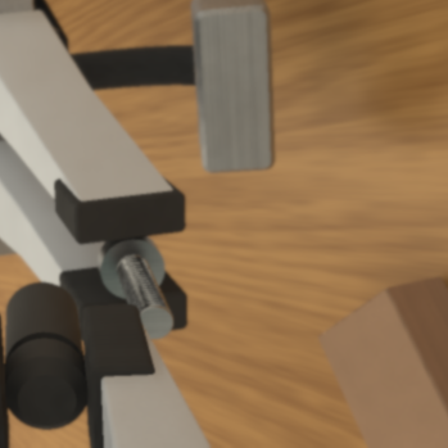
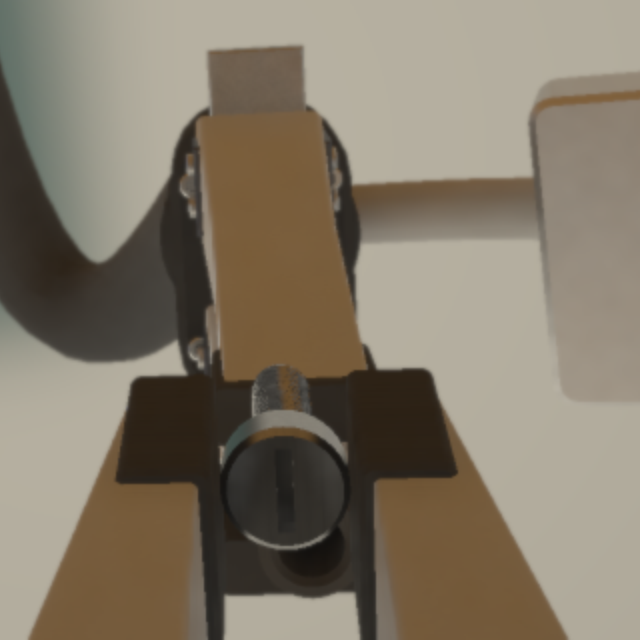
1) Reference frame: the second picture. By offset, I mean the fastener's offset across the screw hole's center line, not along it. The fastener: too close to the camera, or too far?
Too close
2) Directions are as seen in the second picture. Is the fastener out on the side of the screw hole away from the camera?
No
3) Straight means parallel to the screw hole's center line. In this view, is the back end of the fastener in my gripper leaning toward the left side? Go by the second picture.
Yes
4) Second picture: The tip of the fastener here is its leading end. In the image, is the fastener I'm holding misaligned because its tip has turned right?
Yes
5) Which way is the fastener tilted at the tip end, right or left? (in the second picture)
Right
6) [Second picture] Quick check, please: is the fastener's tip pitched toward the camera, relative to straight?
Yes
